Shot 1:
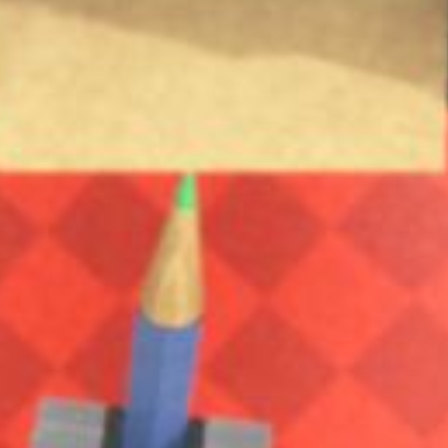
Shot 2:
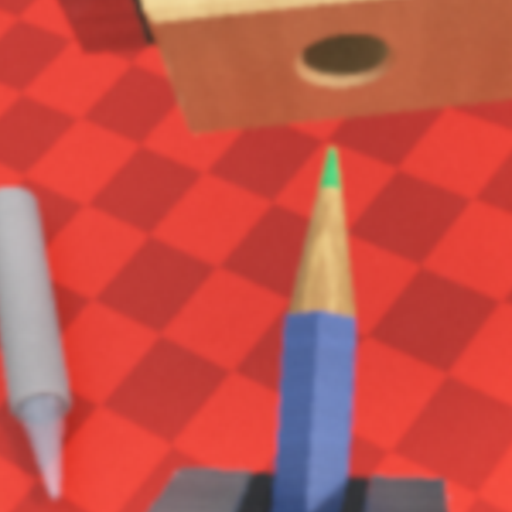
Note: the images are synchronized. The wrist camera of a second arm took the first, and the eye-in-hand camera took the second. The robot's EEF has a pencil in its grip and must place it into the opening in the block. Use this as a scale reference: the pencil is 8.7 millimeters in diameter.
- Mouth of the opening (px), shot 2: (346, 61)
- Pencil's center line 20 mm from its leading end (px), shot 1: (171, 302)
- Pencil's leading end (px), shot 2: (332, 149)
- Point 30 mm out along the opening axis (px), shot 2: (375, 316)
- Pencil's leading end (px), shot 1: (189, 168)
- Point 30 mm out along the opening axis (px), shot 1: (221, 306)
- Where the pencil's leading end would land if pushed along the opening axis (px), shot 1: (184, 94)
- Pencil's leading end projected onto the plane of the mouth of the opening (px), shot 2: (322, 66)

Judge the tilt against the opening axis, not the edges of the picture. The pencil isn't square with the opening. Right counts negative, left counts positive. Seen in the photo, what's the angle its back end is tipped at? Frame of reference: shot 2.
9.2°

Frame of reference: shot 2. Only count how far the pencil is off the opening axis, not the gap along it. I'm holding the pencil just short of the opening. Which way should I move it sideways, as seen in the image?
Right.
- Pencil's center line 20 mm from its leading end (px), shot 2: (321, 322)
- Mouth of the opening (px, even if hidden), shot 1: (208, 97)
